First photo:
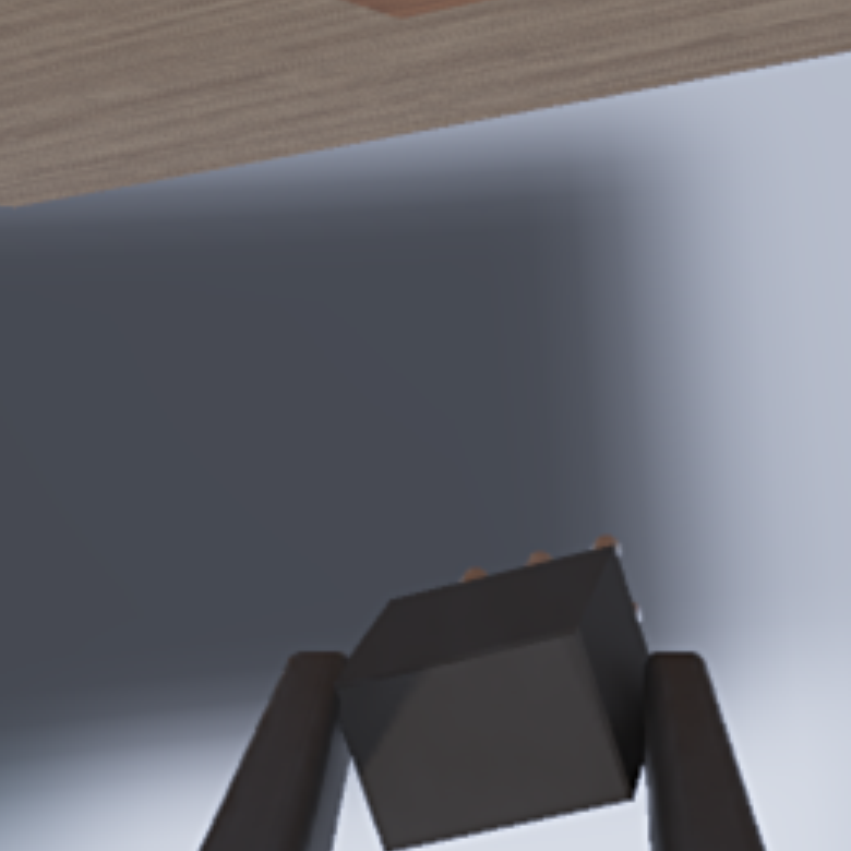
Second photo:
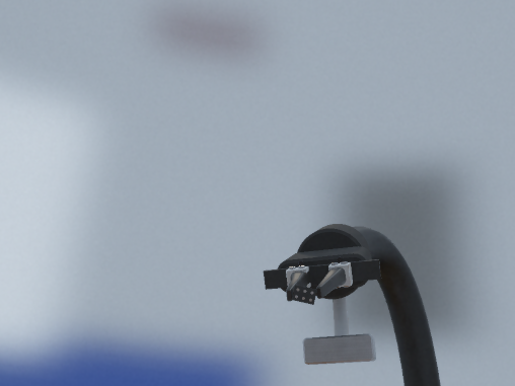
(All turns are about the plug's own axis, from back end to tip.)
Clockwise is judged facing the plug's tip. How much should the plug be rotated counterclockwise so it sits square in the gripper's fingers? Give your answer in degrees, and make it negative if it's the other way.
18
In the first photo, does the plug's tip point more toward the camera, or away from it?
away
